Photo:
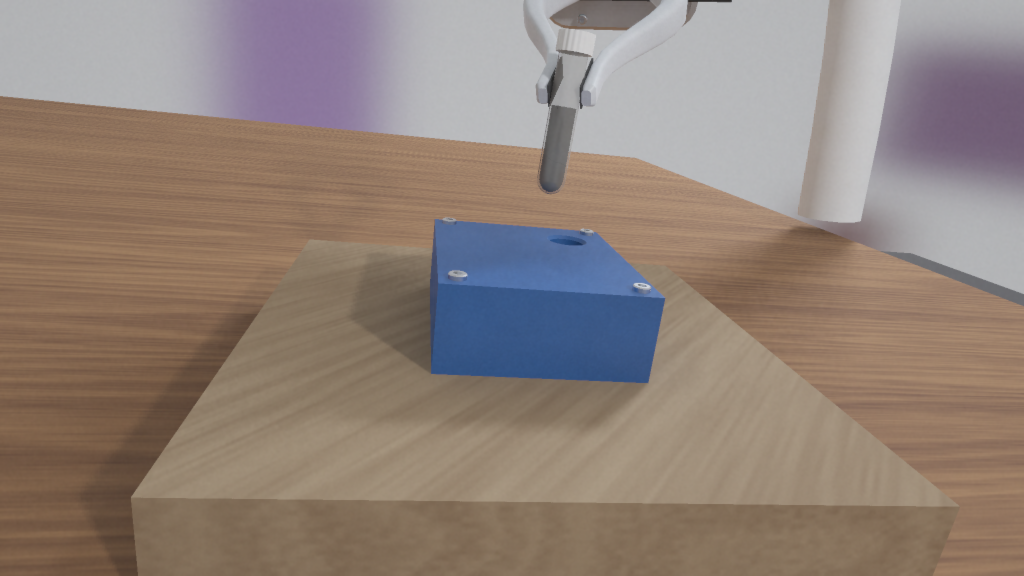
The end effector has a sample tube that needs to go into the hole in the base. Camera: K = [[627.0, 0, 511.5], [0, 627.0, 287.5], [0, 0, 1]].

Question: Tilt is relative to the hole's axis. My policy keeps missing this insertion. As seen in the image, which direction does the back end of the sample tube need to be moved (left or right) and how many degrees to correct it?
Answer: Left, 3 degrees
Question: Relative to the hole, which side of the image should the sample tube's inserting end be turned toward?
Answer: Right
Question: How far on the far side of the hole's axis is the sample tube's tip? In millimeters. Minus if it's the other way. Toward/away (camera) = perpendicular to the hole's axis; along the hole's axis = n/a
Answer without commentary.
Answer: 6
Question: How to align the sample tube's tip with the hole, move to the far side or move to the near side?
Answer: near side
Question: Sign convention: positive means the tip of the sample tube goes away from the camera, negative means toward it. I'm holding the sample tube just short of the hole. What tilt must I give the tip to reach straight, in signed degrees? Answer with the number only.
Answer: 4
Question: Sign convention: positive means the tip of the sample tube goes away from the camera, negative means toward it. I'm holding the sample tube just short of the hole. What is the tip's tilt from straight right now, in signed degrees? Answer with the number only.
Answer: -4
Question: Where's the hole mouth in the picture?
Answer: (566, 240)
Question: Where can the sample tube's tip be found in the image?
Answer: (548, 193)
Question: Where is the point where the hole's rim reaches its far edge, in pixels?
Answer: (566, 236)
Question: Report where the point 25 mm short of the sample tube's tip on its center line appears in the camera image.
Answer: (560, 126)
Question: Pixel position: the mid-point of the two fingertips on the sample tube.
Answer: (564, 97)
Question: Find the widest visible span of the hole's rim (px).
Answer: 34 px
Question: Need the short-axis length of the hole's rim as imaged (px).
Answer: 8 px
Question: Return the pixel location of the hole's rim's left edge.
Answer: (549, 238)
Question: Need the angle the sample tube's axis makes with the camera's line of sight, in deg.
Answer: 84 degrees
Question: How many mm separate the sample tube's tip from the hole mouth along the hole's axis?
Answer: 16 mm
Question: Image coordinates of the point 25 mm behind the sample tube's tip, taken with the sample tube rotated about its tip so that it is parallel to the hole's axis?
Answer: (557, 126)
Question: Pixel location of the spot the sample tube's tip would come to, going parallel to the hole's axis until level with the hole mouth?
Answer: (543, 233)
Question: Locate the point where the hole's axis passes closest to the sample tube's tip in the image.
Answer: (572, 199)
